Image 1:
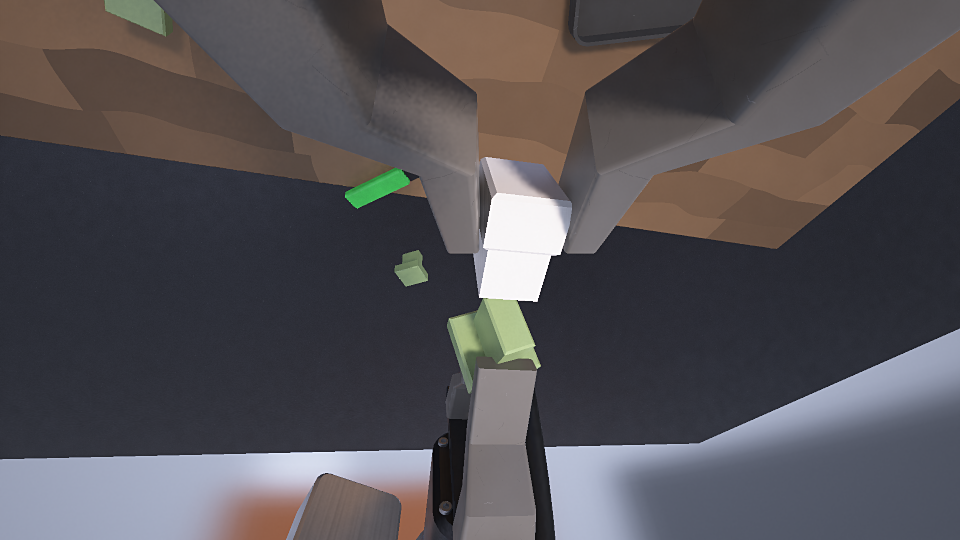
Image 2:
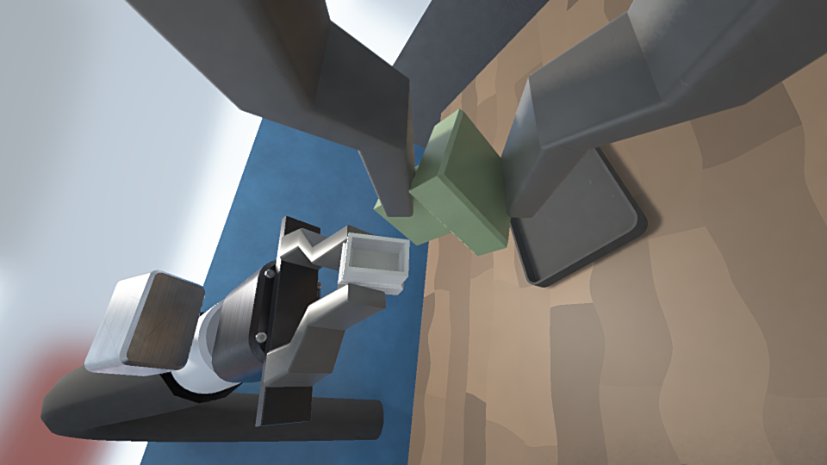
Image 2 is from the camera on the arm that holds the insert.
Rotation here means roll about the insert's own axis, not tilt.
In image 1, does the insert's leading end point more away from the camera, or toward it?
toward
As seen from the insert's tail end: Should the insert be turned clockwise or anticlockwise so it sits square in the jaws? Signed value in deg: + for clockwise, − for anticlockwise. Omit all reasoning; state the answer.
-18.9
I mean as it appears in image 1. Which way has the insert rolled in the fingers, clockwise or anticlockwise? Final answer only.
anticlockwise
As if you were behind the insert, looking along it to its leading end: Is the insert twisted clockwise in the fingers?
yes
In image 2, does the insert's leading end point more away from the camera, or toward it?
away
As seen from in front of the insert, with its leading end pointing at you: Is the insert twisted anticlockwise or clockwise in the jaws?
anticlockwise
